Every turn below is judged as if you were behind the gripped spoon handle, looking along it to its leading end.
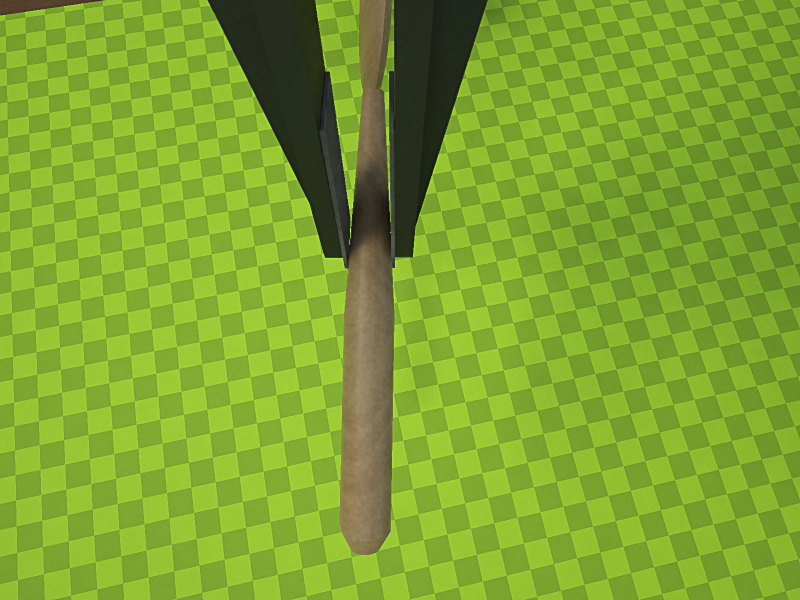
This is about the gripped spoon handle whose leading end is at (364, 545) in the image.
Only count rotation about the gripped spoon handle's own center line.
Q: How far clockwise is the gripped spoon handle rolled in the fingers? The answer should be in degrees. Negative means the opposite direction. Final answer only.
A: -12
